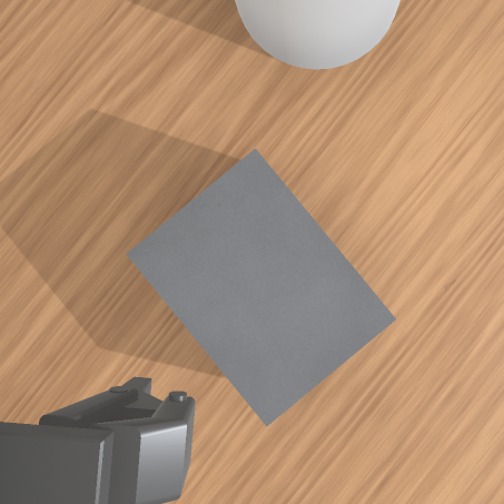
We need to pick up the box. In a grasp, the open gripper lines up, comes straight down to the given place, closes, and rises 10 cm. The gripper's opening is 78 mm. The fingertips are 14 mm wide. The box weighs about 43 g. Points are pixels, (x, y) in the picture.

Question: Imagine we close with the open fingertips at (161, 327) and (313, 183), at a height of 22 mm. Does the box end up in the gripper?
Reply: Yes
